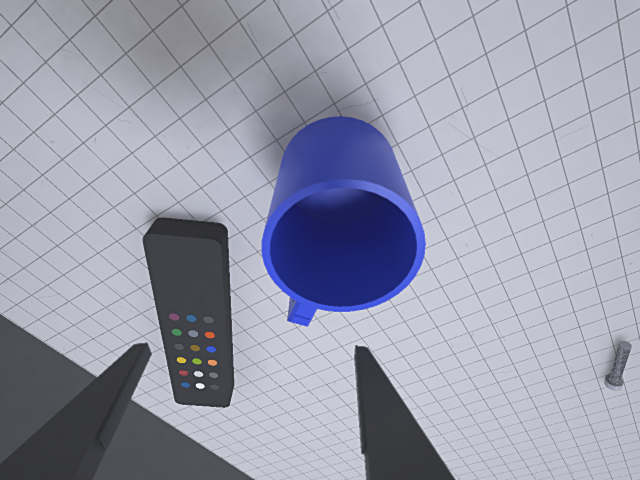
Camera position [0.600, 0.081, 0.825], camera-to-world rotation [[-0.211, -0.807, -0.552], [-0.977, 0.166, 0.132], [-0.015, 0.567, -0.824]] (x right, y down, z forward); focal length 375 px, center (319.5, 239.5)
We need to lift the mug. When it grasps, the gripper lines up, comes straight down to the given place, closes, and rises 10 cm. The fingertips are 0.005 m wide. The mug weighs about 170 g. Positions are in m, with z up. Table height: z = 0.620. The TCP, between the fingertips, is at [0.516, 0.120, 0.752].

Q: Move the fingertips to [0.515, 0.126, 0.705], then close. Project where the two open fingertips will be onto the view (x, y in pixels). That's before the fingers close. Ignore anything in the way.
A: [182, 257] and [333, 259]

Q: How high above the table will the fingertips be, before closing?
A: 0.085 m

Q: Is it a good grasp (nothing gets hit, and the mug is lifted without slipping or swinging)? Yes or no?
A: No

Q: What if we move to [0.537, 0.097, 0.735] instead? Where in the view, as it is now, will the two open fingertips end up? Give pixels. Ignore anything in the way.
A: [210, 245] and [418, 247]

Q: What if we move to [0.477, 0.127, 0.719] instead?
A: [208, 346] and [350, 348]
